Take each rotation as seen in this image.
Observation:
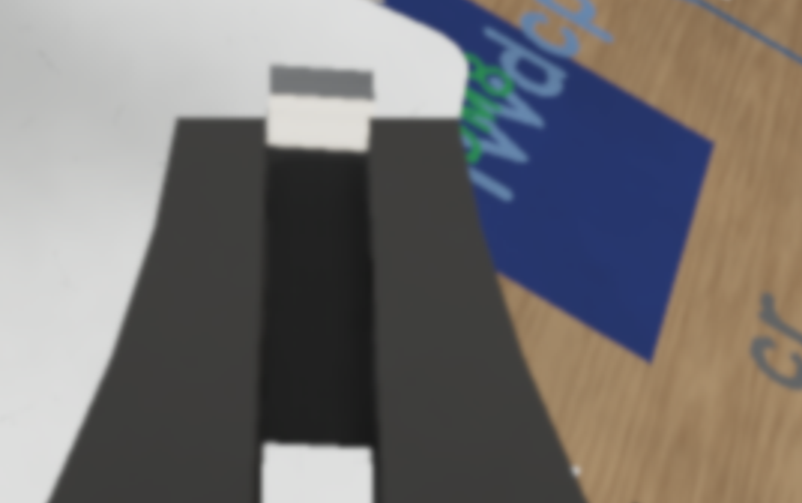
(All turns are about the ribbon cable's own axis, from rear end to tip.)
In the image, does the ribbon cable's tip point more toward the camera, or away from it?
Away

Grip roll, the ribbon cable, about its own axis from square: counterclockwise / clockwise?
Clockwise

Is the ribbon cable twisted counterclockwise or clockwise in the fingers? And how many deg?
5° clockwise
